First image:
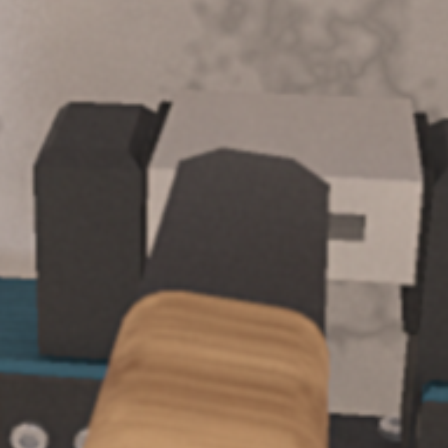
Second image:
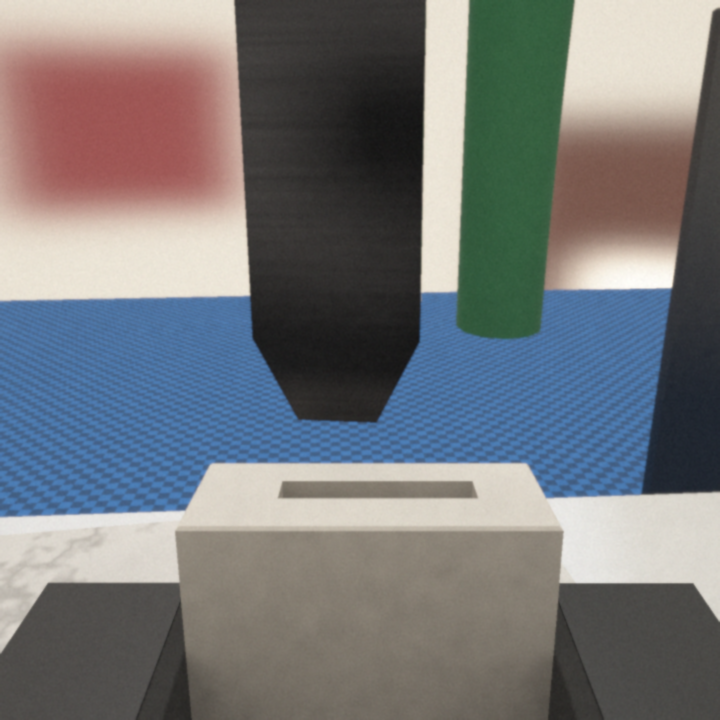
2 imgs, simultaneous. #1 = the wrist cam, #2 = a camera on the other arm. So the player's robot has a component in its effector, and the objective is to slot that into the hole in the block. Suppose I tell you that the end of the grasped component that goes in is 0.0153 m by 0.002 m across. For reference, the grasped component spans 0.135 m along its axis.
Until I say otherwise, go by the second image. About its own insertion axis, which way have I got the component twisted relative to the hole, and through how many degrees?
Clockwise, through 6 degrees.

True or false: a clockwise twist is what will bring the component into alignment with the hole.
False

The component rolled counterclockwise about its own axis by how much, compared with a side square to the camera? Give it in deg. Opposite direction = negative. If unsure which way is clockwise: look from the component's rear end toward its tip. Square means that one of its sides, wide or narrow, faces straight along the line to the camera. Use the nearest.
-9

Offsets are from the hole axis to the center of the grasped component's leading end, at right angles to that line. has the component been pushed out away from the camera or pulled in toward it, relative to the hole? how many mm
pushed out away from the camera, 8 mm

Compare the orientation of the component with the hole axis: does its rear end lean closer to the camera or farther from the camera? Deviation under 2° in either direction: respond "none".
none

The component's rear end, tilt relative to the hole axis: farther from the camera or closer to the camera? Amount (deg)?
0°

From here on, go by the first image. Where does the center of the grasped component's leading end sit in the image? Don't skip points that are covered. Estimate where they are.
[256, 157]

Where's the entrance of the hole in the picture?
[288, 224]

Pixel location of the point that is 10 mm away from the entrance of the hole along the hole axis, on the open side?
[285, 257]

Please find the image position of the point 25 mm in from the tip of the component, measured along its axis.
[242, 242]

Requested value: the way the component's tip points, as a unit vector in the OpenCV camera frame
[0.13, -0.39, 0.91]

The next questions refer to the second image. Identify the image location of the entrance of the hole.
[377, 489]

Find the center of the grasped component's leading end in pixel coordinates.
[337, 419]

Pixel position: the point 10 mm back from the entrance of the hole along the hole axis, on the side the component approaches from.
[377, 375]

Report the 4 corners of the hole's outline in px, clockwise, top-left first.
[282, 481], [472, 481], [478, 498], [277, 498]

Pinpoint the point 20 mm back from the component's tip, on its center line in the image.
[334, 203]

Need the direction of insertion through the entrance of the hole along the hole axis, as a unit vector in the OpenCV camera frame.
[0.01, 0.96, 0.27]

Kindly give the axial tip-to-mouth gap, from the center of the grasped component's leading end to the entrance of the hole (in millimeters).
3

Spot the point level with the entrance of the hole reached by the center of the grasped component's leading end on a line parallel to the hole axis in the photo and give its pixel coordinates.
[338, 449]

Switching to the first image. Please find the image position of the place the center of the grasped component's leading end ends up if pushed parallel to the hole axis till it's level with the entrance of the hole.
[258, 148]

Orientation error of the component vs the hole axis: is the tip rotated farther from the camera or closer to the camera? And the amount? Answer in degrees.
0°
